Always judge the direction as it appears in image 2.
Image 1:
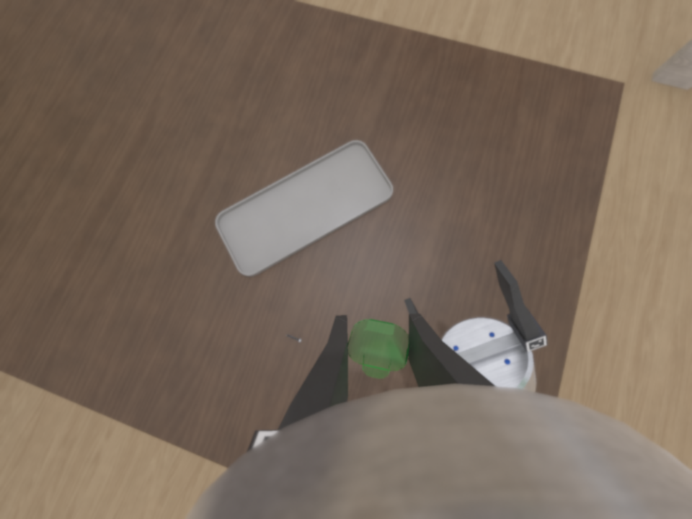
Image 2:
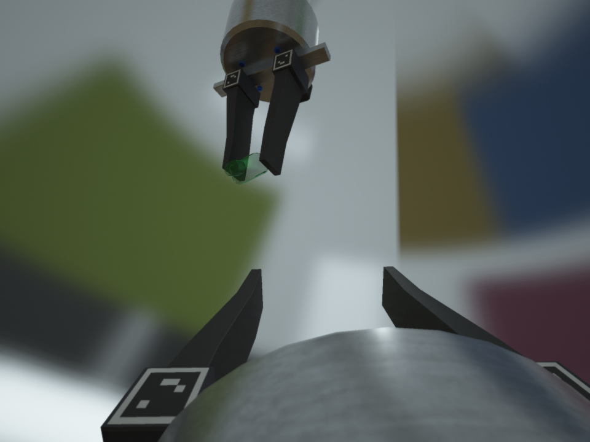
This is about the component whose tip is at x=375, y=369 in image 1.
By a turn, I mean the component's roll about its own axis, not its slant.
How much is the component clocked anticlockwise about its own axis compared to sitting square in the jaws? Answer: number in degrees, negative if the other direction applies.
14
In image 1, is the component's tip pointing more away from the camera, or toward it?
Away
